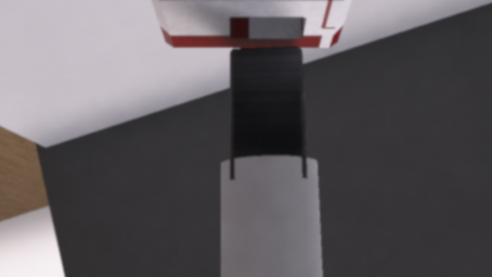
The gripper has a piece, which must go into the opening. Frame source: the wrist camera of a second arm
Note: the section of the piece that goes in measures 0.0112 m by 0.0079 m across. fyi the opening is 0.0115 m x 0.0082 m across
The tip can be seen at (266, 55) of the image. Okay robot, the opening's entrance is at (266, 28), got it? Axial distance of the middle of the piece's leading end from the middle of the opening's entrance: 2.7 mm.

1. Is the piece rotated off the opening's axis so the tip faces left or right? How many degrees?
left, 1°
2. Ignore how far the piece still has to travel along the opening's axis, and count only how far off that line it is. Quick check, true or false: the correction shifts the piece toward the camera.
True
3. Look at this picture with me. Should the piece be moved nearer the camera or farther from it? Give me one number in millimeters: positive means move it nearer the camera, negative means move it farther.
+5 mm
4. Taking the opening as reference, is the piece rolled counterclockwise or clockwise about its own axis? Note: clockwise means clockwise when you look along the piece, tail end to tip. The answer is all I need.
counterclockwise
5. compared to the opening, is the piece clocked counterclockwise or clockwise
counterclockwise
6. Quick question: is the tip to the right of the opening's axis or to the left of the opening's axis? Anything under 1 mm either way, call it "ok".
ok
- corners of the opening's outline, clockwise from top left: (228, 16), (307, 16), (302, 38), (229, 38)
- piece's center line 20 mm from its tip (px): (269, 182)
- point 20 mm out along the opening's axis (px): (267, 157)
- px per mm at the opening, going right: 6.6
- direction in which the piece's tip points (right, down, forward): [-0.01, -0.95, 0.31]
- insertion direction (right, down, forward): [0.00, -0.95, 0.32]
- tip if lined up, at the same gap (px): (267, 44)
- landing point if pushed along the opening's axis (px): (266, 39)
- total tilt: 1°
